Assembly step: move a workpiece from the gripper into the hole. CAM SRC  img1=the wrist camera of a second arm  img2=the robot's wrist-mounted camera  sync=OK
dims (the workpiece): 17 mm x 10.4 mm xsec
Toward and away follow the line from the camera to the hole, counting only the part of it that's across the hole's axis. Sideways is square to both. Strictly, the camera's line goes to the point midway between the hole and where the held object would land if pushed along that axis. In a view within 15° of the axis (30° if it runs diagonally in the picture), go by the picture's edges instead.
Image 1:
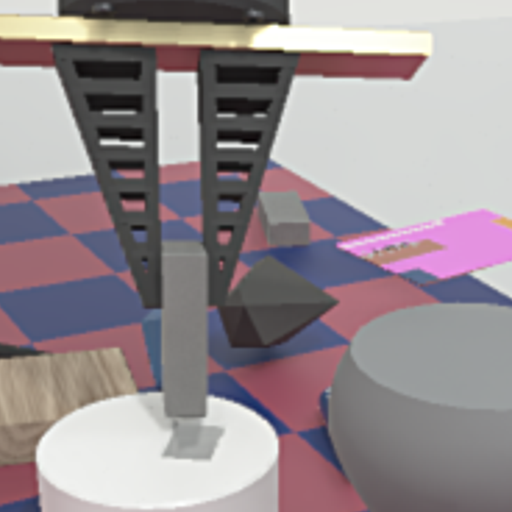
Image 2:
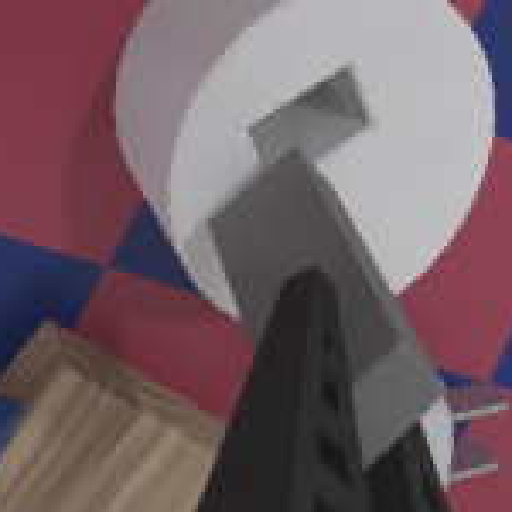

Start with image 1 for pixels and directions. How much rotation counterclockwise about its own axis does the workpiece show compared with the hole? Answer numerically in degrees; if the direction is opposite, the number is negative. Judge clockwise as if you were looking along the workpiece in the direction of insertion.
15.8
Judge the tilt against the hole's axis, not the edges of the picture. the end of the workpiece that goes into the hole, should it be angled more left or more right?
right
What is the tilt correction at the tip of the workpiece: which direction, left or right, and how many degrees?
Right, 1.6°
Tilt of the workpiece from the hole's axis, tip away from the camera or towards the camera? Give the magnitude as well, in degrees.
8.2° towards
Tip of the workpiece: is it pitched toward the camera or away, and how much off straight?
Toward, 8.2°
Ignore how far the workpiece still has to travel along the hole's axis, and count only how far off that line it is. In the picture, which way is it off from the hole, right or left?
left
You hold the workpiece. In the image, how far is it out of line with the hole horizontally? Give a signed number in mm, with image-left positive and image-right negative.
+2 mm
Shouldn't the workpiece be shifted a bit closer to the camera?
Yes
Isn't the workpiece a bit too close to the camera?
No
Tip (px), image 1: (184, 406)
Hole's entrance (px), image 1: (193, 439)
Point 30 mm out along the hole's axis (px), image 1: (189, 328)
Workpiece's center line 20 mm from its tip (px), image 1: (183, 330)
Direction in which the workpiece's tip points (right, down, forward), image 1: [-0.05, 0.94, 0.35]
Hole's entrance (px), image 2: (312, 129)
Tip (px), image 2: (270, 202)
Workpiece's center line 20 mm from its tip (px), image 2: (311, 293)
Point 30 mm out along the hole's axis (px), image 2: (412, 234)
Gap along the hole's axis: 3 mm
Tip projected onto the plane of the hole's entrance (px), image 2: (262, 191)
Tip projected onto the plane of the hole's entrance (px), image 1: (185, 417)
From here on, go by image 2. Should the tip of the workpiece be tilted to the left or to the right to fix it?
The tip should be tilted to the left.
